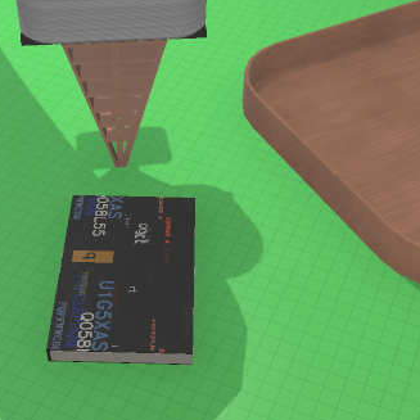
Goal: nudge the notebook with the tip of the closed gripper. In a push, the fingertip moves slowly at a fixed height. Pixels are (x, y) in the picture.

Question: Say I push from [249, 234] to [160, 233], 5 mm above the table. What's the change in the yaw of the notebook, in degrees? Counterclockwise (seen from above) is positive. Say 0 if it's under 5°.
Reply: 16
